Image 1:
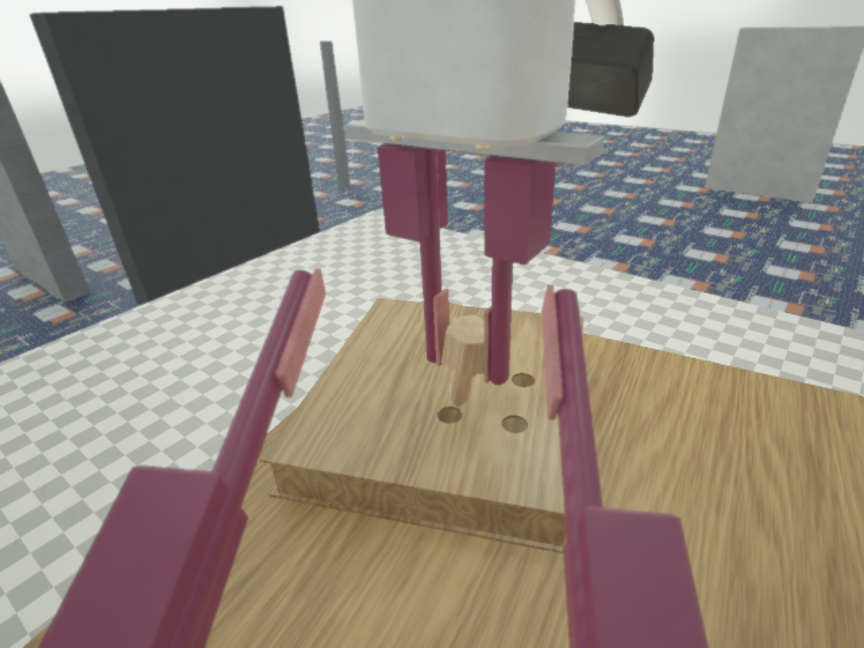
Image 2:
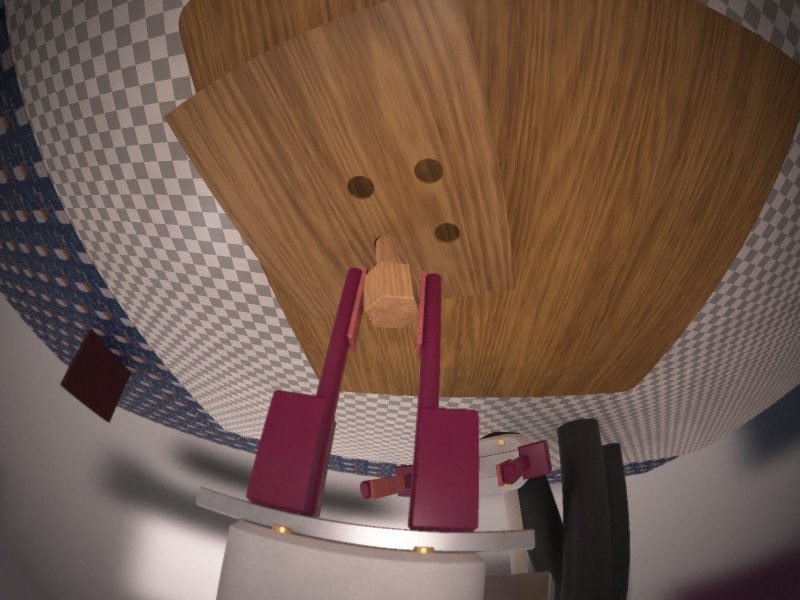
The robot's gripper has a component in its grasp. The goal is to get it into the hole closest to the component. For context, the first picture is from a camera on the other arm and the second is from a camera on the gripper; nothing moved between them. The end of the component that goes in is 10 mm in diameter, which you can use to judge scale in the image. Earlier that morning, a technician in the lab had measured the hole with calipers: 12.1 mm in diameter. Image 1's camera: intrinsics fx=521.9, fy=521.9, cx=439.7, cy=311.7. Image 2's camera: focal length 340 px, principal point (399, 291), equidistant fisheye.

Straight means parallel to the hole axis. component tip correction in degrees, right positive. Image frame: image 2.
10.4

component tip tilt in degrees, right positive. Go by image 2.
-10.4

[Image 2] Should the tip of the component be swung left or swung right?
It should be swung right.

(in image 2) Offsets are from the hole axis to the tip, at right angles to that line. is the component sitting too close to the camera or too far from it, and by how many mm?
too close to the camera, 6.9 mm

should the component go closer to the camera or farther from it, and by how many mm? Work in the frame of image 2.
farther from the camera, 6.9 mm
